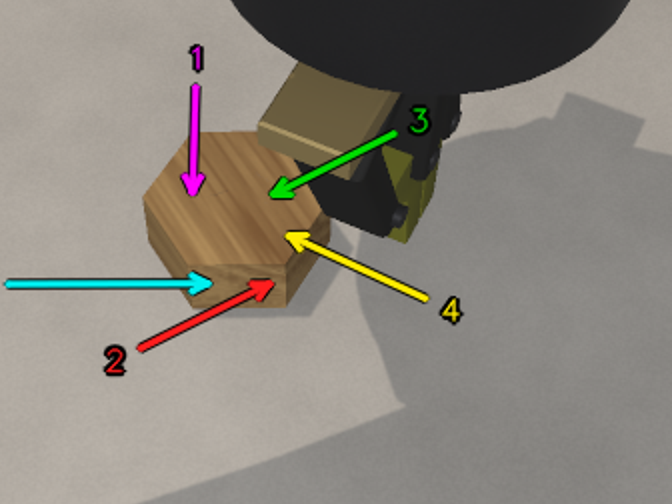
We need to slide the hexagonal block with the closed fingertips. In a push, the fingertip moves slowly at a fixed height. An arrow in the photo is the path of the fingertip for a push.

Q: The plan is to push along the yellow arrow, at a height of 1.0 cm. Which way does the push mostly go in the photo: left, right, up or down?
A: left

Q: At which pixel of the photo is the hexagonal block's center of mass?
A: (238, 219)

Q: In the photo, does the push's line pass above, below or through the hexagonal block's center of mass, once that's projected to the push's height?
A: Through it

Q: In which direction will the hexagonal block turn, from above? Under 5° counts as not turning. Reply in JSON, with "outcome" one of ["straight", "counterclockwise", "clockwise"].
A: {"outcome": "straight"}
